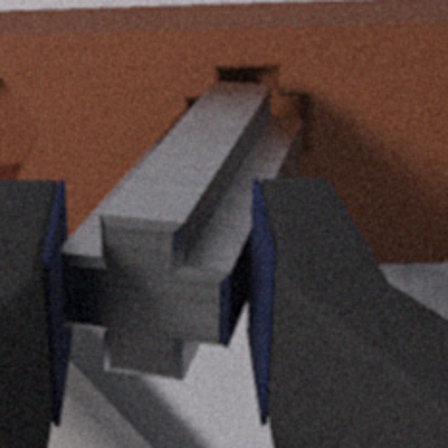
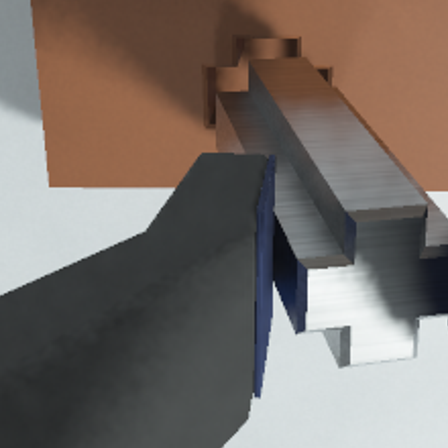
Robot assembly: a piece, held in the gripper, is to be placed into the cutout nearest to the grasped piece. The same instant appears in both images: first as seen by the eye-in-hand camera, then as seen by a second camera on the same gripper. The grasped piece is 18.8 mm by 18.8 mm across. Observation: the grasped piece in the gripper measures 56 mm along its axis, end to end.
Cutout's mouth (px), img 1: (249, 126)
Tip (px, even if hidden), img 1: (242, 139)
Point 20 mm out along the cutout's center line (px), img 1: (261, 168)
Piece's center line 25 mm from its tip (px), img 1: (206, 197)
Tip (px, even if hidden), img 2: (275, 114)
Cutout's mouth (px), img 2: (267, 97)
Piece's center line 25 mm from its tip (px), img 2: (314, 177)
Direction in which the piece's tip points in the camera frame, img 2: [-0.28, -0.34, 0.90]
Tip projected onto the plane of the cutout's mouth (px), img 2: (278, 99)
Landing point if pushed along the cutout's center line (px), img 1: (238, 125)

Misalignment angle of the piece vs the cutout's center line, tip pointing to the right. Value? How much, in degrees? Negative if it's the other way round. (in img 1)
+15

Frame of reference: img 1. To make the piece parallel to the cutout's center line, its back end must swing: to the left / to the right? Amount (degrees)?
15° right

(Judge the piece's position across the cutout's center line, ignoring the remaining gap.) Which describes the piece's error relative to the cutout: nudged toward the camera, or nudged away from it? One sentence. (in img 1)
It's nudged toward the camera.

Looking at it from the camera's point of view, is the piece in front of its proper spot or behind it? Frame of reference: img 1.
front

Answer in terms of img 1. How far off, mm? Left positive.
1.6 mm

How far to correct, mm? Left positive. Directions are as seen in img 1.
-1.6 mm
